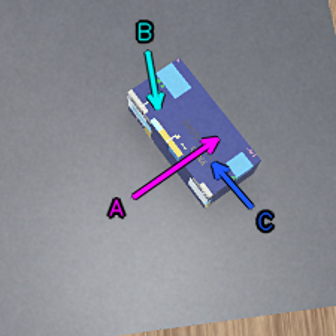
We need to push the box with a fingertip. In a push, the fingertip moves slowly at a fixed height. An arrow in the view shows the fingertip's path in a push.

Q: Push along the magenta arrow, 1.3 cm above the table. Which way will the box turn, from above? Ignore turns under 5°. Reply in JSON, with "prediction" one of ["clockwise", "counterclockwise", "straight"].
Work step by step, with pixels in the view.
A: The push goes from (134, 196) to (216, 139).
In the view, it goes mostly right.
The center of mass is at (192, 133).
The push's line passes below the center of mass.
Pushing right, below the center of mass, turns it counterclockwise.
Answer: {"prediction": "counterclockwise"}
